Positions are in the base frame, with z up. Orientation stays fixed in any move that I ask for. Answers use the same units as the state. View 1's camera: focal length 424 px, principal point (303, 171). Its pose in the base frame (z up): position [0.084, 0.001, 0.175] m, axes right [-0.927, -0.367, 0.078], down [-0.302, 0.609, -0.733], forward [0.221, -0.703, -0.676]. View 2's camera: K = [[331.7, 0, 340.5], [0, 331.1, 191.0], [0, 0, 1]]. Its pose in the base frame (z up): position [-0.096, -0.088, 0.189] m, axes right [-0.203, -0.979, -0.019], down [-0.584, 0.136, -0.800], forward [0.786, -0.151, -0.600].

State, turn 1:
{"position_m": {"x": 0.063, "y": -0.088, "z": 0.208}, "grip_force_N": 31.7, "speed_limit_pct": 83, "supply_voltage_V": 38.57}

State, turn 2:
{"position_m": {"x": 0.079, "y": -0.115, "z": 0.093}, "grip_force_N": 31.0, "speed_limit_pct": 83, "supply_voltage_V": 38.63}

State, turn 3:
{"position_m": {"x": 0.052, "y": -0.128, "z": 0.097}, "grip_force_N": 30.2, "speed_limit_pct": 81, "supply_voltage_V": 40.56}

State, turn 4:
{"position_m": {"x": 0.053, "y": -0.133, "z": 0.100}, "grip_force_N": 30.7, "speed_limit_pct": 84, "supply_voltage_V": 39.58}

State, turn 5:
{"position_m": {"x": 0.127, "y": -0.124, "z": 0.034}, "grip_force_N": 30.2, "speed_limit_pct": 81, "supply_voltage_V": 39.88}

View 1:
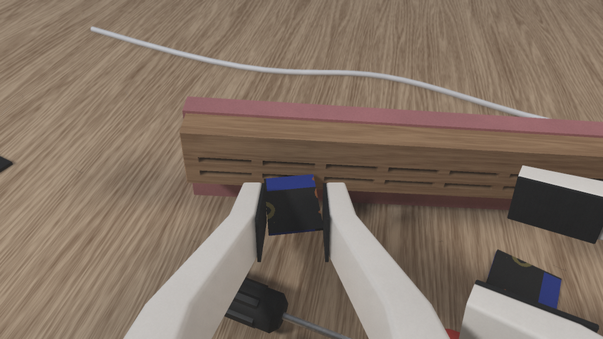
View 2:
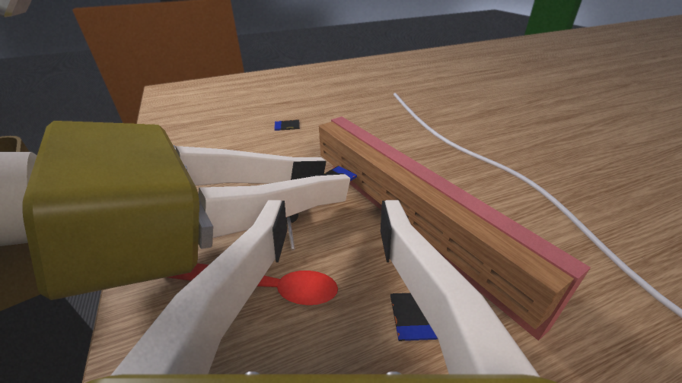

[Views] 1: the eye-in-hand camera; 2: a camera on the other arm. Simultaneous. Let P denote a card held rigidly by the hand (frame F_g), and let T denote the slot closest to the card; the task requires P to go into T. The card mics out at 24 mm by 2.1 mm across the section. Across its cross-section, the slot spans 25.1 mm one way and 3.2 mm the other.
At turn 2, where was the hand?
{"x": 0.079, "y": -0.115, "z": 0.093}
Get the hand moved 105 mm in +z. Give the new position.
{"x": 0.127, "y": -0.124, "z": 0.139}
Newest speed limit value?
81%
